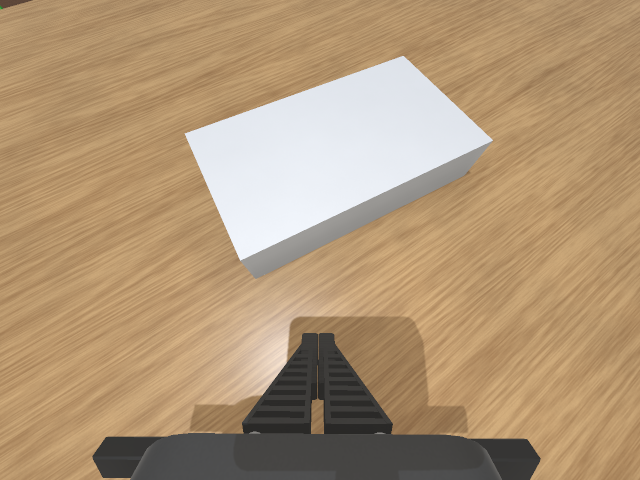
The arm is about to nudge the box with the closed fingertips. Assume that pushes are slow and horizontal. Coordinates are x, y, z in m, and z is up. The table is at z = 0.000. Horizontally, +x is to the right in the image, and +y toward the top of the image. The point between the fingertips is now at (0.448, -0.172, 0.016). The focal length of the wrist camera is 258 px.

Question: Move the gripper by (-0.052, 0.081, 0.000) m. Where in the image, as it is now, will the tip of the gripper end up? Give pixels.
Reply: (231, 194)

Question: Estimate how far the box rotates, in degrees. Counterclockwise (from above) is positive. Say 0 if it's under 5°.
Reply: -26

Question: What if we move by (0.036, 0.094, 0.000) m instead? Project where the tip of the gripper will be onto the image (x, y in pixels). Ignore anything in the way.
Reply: (377, 176)

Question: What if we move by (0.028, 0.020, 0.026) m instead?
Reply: (388, 286)

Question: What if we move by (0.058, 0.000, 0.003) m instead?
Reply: (444, 340)

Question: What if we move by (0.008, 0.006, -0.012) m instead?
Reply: (332, 328)
